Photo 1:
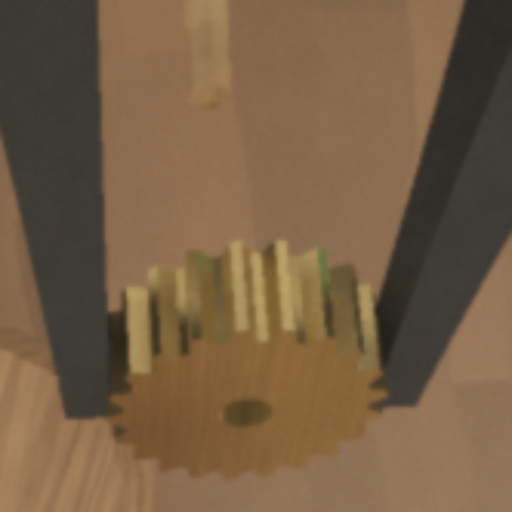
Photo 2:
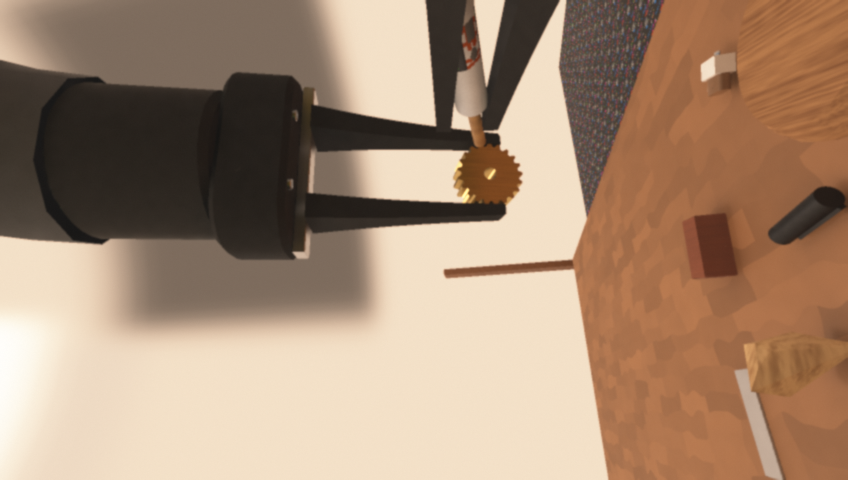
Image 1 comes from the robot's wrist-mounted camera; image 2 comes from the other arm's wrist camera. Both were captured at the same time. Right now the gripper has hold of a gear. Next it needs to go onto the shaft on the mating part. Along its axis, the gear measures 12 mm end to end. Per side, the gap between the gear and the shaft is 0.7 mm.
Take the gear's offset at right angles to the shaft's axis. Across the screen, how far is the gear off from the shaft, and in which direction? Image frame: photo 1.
3.0 mm to the right

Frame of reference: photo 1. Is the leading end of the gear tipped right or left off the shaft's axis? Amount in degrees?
2° left

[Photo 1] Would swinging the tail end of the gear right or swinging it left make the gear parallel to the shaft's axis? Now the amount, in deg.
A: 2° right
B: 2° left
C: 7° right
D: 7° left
B

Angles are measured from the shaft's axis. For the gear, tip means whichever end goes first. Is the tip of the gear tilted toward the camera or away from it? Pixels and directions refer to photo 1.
away

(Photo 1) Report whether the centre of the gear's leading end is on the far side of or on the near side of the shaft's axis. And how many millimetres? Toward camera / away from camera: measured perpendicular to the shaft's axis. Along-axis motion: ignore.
2.7 mm to the far side
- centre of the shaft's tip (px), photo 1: (209, 105)
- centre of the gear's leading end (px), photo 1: (239, 331)
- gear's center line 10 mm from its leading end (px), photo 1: (244, 399)
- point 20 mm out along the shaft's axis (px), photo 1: (214, 269)
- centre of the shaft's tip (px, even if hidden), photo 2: (480, 143)
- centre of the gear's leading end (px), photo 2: (490, 173)
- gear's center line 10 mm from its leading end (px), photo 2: (485, 181)
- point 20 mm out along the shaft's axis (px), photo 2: (484, 162)
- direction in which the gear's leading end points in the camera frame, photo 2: [0.13, -0.27, -0.96]
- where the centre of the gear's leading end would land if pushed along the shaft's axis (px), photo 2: (485, 148)
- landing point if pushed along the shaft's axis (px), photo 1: (233, 113)

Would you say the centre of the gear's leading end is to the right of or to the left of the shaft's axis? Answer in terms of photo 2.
right

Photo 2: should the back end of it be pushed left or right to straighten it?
right

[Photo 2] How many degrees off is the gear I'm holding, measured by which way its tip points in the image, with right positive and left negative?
21°
